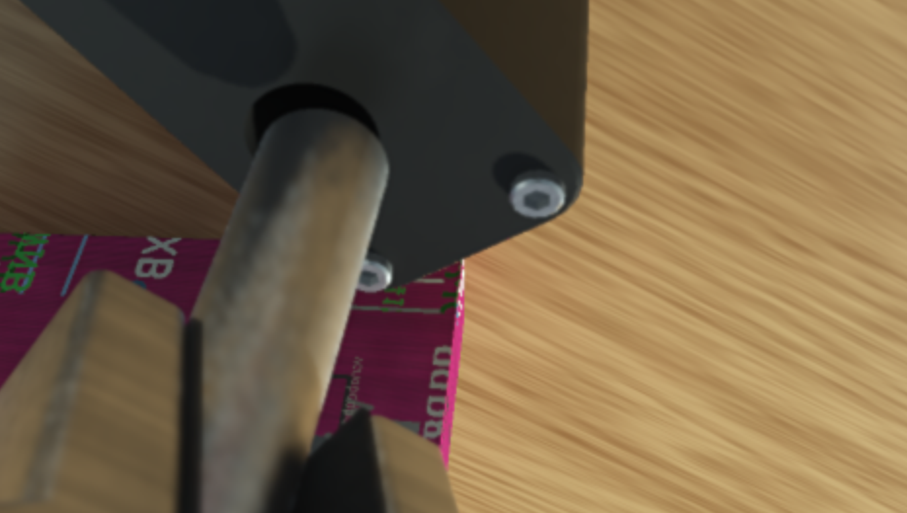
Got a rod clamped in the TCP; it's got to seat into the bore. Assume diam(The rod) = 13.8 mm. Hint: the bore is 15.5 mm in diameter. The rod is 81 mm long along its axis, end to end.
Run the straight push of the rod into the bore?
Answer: No. Swing the rod's rear end 4° to the right and 2° away from the viewer, pivoting on its tip. Move the rod 2.0 mm to the left and 3.5 mm away from the viewer. Then guide it straight in.
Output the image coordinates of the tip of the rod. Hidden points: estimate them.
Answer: [326, 153]
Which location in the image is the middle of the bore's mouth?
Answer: [310, 138]
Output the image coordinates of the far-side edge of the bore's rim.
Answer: [299, 186]
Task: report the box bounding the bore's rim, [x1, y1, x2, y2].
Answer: [244, 82, 379, 189]
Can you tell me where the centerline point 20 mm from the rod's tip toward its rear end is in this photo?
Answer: [280, 285]
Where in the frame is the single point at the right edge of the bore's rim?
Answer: [378, 154]
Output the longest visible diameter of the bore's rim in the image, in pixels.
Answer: 138
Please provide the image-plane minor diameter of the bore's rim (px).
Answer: 104
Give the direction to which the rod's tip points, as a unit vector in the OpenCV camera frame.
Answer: [0.28, -0.75, 0.59]
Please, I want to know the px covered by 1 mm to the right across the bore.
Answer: 8.9
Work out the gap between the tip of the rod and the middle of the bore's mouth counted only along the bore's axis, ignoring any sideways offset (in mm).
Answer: 5.5
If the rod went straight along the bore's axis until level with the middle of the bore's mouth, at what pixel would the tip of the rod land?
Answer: [334, 119]
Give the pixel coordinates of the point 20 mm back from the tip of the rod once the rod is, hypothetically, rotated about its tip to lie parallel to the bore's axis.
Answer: [293, 294]
